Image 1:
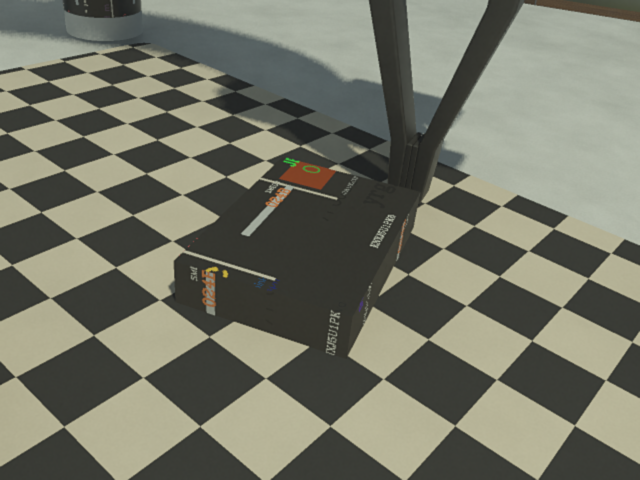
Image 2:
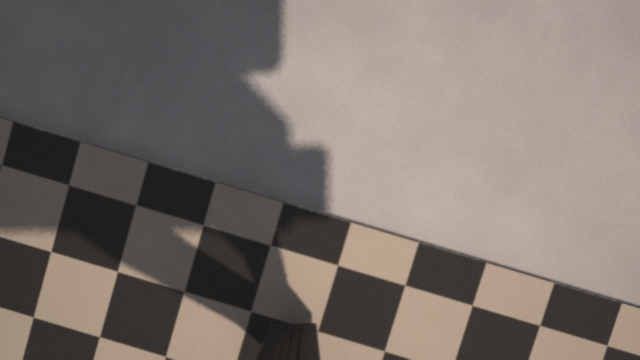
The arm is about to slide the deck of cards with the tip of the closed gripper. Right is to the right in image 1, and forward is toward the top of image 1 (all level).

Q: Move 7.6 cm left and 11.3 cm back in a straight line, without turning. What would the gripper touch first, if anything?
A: The deck of cards
